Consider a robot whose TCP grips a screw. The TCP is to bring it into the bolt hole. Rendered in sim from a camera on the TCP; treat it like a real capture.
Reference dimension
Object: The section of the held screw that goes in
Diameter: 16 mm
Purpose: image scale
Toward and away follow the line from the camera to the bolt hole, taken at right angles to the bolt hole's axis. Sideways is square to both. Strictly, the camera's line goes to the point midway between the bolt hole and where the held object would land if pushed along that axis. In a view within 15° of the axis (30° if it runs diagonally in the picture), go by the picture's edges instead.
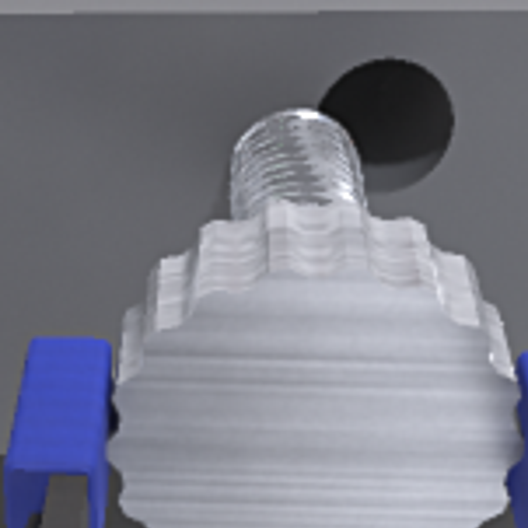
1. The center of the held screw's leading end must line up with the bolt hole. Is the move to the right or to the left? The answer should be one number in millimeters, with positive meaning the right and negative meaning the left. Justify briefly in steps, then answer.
Leading end at (294, 166), bolt hole at (383, 127)
Gap along the axis ≈ 2.0 mm
Pushed straight in, it lands at (292, 160)
Its miss has a component of 96.5 px to the left
Scale that way ≈ 8.24 px/mm
Offset = 96.5 / 8.24 = 11.7 mm
=> 11.7
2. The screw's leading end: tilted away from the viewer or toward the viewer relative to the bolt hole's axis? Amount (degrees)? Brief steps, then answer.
Leading end at (294, 166)
50 mm back along its center line: (309, 389)
If it were straight, that would be at (363, 362)
The difference has a component of 5.5 px away from the viewer
At about 8.91 px/mm, that's 5.5 / 8.91 = 0.6 mm
Its tail end leans asin(0.6 / 50) = 1° that way, so its leading end points toward the viewer
=> Toward, 1°
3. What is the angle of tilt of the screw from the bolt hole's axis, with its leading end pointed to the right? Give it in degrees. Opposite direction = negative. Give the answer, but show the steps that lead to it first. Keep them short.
Leading end at (294, 166)
50 mm back along its center line: (309, 389)
If it were straight, that would be at (363, 362)
The difference has a component of 59.9 px to the left
At about 10.4 px/mm, that's 59.9 / 10.4 = 5.8 mm
Its tail end leans asin(5.8 / 50) = 7° that way, so its leading end points to the right
=> 7
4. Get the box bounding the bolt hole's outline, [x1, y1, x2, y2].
[312, 58, 453, 194]
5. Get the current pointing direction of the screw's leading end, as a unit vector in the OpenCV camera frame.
[0.03, -0.58, 0.82]
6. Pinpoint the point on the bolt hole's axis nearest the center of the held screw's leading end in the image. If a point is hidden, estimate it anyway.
(386, 133)
